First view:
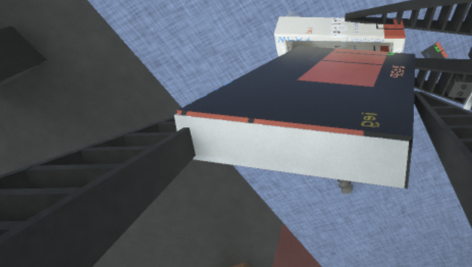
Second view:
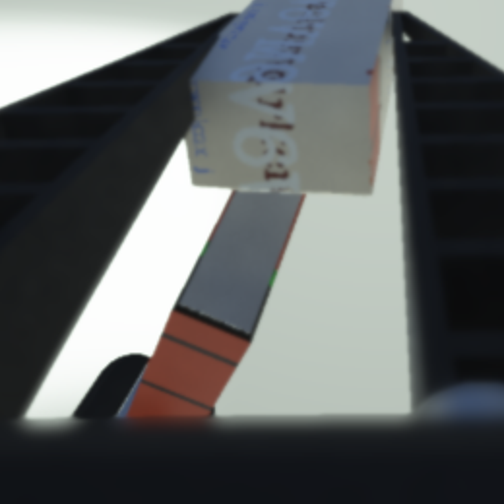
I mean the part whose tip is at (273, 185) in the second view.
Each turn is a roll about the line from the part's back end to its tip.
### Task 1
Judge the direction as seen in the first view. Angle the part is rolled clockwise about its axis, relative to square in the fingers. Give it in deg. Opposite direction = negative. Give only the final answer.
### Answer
4

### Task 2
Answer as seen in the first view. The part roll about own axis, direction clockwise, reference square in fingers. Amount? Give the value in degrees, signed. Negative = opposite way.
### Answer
4

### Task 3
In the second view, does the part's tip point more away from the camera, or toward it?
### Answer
toward

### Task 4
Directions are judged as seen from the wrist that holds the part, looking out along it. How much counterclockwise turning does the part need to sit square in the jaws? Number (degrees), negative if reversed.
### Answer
4
